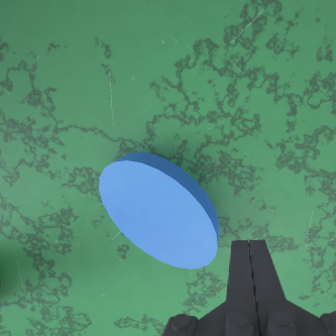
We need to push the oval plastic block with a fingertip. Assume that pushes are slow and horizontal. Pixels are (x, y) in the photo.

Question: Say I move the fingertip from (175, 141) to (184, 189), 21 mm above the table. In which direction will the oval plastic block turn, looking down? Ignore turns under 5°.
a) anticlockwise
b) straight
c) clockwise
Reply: c

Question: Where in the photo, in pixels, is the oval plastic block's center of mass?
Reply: (165, 210)

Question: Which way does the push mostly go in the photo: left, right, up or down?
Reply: down
